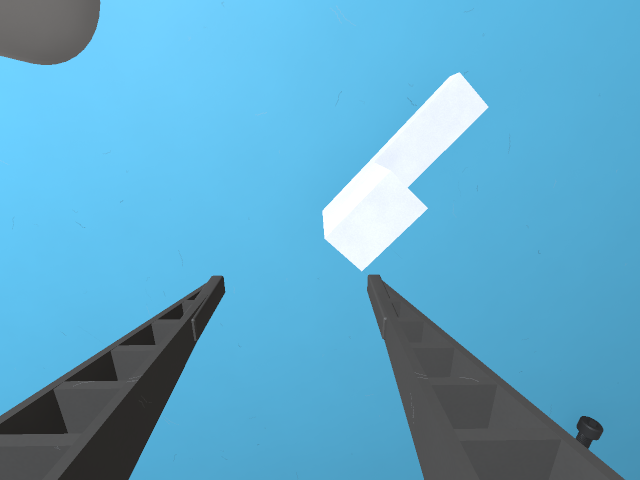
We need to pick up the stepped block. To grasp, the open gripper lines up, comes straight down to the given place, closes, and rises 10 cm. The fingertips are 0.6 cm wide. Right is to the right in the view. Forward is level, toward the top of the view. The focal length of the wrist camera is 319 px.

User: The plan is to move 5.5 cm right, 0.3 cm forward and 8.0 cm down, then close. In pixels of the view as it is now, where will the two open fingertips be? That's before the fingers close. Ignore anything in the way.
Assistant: (333, 228) and (427, 228)

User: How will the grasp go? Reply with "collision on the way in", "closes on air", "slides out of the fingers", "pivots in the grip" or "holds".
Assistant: collision on the way in

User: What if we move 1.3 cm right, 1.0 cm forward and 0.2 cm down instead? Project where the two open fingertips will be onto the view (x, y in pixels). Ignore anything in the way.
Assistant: (253, 262) and (396, 261)

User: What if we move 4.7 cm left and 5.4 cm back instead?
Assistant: (143, 377) and (272, 376)

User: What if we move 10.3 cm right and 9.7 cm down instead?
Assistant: (394, 226) and (482, 225)

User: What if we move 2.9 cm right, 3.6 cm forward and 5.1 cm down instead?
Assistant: (292, 188) and (406, 188)

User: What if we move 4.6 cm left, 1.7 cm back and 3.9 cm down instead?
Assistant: (168, 281) and (280, 280)

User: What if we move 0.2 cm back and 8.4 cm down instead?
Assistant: (256, 233) and (349, 233)

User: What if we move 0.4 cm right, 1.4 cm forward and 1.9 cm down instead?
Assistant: (239, 243) and (370, 242)
